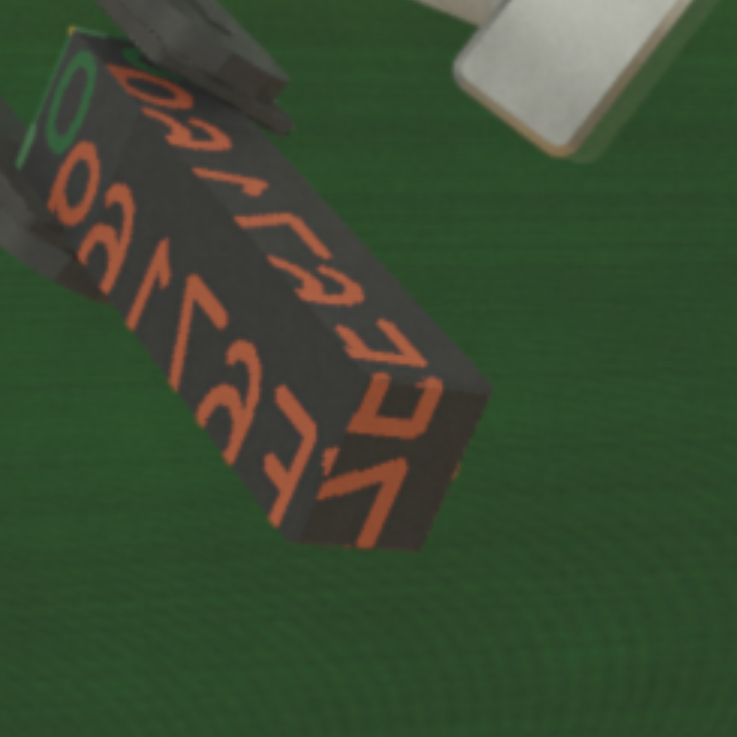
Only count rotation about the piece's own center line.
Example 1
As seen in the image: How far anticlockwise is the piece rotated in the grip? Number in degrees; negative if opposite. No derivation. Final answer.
17
